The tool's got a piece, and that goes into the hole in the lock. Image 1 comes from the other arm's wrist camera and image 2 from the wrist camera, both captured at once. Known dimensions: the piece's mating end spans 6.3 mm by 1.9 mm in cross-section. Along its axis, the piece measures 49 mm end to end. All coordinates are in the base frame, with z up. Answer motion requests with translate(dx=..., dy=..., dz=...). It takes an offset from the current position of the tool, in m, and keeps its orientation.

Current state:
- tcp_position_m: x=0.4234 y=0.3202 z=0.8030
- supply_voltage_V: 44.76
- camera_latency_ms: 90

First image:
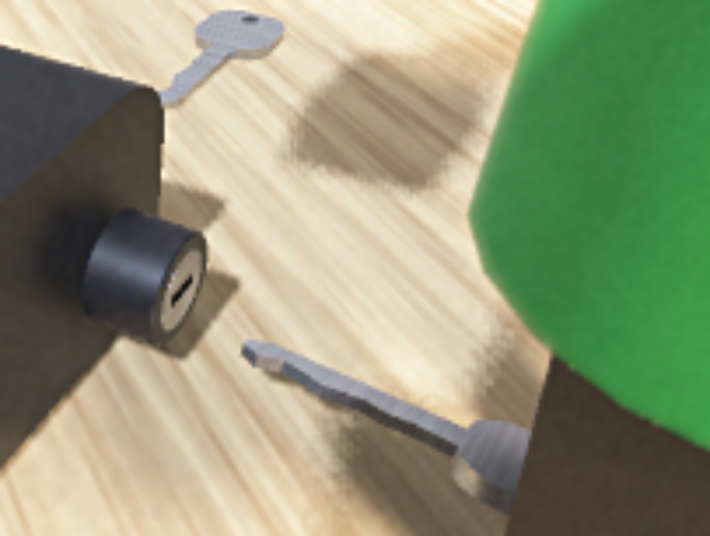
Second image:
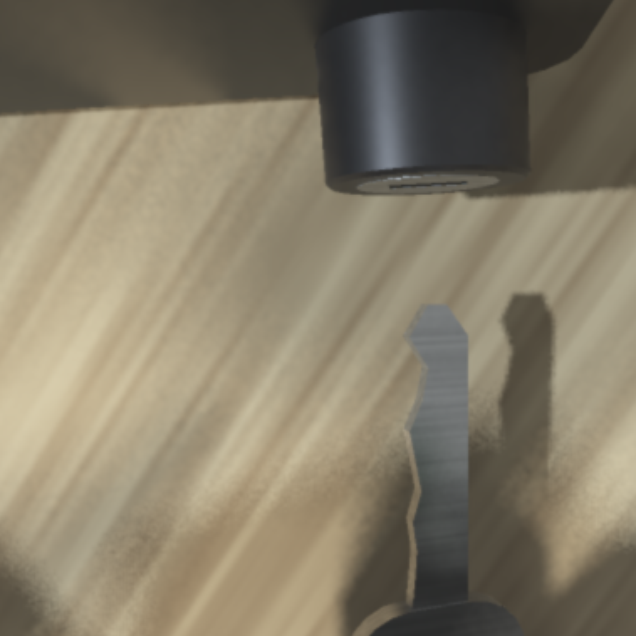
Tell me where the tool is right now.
x=0.4234 y=0.3202 z=0.8030
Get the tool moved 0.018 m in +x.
translate(dx=0.0180, dy=0.0000, dz=0.0000)
